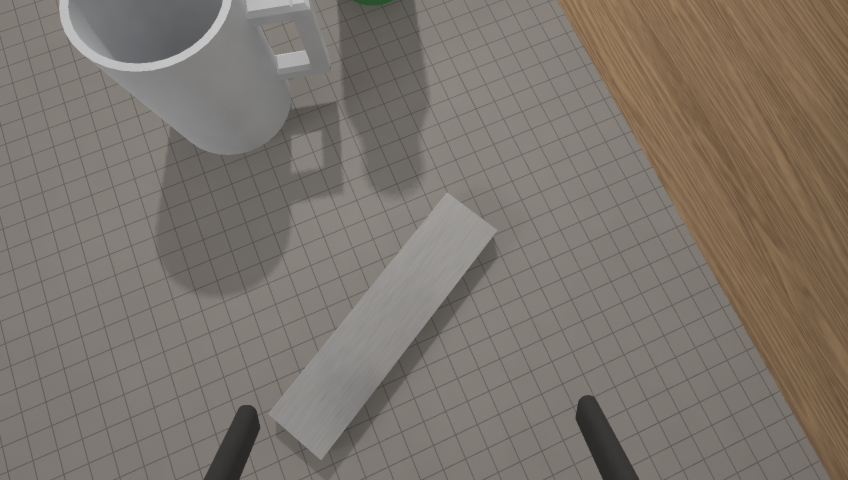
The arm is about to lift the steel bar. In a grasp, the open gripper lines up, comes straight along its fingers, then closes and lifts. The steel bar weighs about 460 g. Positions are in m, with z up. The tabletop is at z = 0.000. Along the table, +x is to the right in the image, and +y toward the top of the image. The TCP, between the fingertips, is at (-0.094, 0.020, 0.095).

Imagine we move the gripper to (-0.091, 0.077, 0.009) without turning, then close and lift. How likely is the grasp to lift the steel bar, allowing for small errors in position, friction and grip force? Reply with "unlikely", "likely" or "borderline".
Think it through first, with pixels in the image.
Open fingertips: (334, 266) and (512, 262)
Their height above the table: 0.009 m
Way in: clear.
The fingers overlap it by 0.009 m from their tips.
They meet a corner or a slope.
That's too steep for friction to hold.
Answer: unlikely

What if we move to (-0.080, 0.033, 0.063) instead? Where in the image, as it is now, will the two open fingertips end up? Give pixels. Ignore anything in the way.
(329, 362) and (577, 356)

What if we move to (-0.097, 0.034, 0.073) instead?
(274, 361) and (539, 355)

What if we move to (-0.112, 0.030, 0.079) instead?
(223, 376) and (501, 369)

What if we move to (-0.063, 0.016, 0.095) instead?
(364, 429) and (678, 420)

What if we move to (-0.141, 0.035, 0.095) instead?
(107, 363) and (419, 355)

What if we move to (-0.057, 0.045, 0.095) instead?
(386, 331) and (686, 323)
